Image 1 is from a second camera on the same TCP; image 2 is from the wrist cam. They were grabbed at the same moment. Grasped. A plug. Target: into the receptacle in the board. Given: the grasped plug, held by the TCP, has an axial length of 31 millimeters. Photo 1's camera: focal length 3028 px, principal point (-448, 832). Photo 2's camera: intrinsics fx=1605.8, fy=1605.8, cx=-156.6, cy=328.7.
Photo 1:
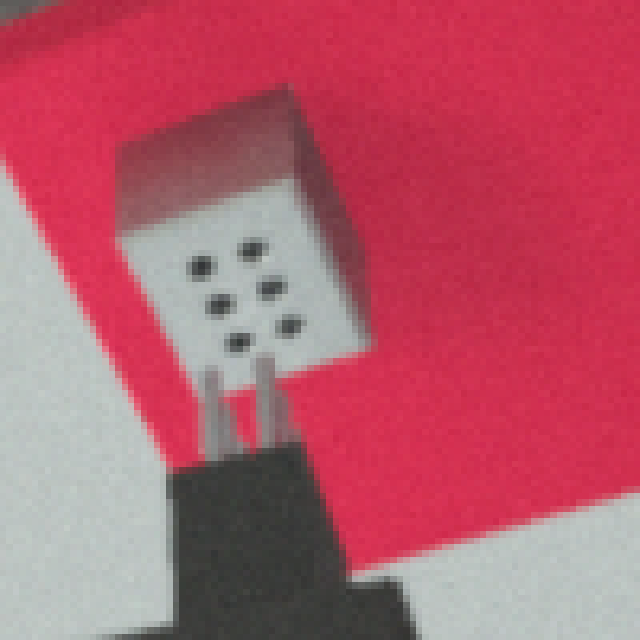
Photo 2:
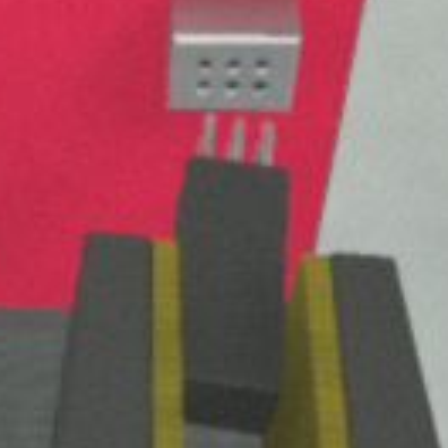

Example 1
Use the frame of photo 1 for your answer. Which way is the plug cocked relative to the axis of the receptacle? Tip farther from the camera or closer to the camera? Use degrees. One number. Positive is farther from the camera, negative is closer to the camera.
-5
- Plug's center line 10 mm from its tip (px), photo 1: (262, 568)
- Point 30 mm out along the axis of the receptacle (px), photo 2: (246, 323)
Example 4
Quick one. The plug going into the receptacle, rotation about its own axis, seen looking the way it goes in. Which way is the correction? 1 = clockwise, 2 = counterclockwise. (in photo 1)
2
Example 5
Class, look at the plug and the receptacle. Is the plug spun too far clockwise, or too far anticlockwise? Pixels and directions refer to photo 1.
clockwise
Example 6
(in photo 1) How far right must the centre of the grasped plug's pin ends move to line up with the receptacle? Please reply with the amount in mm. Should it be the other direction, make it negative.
0.0
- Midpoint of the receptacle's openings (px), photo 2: (232, 76)
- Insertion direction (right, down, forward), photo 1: [0.12, -0.76, 0.64]
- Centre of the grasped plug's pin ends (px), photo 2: (235, 132)
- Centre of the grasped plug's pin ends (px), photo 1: (251, 404)
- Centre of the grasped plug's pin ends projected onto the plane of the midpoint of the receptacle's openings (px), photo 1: (246, 298)
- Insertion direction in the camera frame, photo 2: [0.12, -0.76, 0.64]
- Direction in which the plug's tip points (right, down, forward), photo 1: [0.08, -0.81, 0.58]
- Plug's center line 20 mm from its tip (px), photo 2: (223, 297)
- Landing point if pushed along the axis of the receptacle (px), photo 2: (232, 76)
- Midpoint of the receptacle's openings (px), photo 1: (246, 298)
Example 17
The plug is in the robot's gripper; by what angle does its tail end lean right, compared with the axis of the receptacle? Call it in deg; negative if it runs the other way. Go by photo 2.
-5
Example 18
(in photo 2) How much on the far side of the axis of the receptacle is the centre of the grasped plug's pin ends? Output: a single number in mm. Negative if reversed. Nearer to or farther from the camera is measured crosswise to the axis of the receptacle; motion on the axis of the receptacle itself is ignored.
0.0
